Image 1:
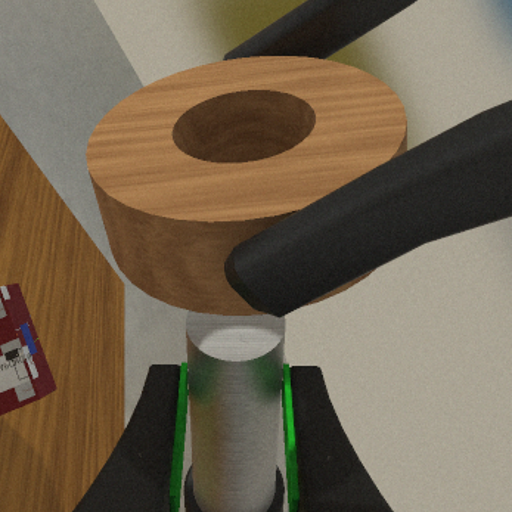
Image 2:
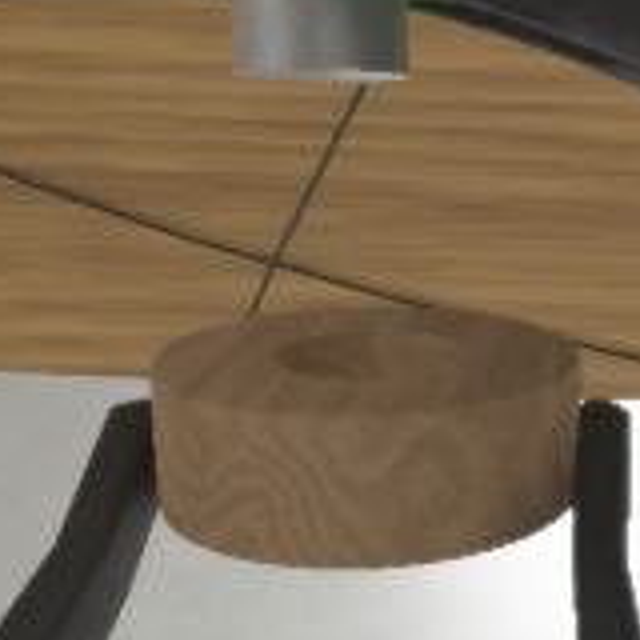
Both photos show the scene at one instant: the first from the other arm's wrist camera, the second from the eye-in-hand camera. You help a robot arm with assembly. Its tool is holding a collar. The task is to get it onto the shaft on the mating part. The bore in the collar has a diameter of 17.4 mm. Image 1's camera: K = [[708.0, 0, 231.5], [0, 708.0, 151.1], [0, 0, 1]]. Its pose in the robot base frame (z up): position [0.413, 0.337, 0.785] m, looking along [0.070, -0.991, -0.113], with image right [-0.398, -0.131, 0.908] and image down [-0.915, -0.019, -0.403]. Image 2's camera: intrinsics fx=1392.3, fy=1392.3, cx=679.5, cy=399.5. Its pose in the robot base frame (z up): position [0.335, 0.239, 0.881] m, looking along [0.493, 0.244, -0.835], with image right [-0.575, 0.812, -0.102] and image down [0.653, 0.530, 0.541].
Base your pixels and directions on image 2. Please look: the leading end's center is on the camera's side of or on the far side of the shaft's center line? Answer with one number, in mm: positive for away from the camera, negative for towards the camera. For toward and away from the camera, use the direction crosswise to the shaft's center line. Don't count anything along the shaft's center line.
-3
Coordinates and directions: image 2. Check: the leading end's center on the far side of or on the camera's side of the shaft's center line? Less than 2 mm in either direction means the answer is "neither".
camera's side
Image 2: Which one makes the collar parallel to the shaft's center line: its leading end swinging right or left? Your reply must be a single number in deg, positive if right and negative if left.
0
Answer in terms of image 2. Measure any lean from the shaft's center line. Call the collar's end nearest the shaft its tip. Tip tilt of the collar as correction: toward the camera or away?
As correction, the tip should be tilted 8° away from the camera.
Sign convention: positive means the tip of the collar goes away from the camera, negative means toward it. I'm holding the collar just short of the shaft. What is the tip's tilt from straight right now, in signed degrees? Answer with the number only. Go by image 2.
-8
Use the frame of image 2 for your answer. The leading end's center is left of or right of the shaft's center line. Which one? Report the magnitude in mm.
right, 3 mm
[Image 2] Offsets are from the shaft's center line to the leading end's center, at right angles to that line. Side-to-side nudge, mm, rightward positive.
-3 mm
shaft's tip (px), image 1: (235, 321)
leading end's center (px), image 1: (255, 210)
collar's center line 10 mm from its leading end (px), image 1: (246, 145)
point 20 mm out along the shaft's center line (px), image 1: (236, 220)
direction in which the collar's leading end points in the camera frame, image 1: [0.13, 0.84, 0.52]
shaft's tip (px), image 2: (322, 75)
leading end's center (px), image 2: (372, 353)
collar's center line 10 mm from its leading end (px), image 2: (375, 456)
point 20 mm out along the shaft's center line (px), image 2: (331, 297)
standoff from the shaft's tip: 25 mm
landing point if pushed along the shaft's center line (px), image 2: (362, 74)
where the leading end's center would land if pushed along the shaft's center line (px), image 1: (252, 341)
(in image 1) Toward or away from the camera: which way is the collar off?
Toward the camera
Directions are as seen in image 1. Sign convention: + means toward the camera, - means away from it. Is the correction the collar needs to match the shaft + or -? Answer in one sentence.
The correction is -.
